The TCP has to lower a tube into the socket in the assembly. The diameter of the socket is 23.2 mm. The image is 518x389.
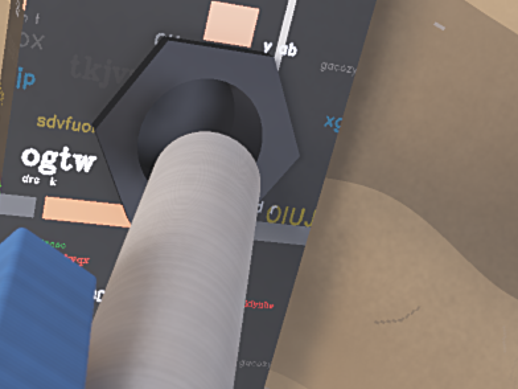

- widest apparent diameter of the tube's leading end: 108 px
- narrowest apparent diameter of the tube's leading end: 101 px
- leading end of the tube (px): (205, 184)
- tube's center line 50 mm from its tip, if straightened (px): (315, 323)
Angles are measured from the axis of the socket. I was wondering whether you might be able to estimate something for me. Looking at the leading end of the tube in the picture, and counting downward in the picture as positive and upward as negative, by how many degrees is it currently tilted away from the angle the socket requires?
-2°
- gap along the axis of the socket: 12.4 mm
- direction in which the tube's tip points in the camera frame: [0.16, -0.50, 0.85]
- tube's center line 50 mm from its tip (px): (166, 334)
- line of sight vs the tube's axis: 23 degrees
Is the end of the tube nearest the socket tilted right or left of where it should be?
right
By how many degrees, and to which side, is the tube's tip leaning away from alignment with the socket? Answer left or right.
21 degrees, right
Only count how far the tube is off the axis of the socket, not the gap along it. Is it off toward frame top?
No
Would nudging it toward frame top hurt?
No
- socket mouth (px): (200, 143)
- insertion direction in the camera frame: [-0.21, -0.47, 0.86]
